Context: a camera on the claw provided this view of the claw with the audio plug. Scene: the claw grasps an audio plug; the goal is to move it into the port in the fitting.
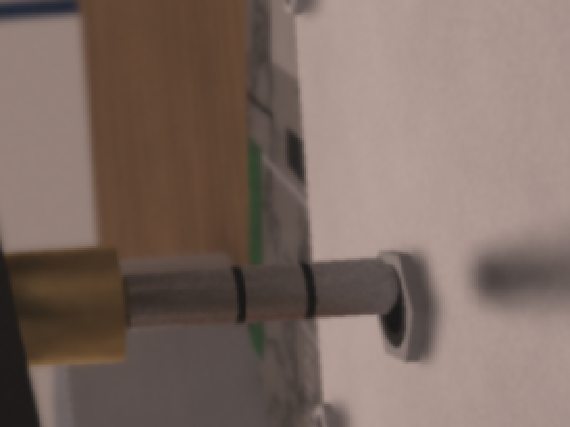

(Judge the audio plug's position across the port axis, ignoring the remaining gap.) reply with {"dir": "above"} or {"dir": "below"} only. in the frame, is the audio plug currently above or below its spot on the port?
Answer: {"dir": "above"}
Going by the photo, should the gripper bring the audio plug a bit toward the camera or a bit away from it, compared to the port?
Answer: A bit away from the camera, 11.1 mm.
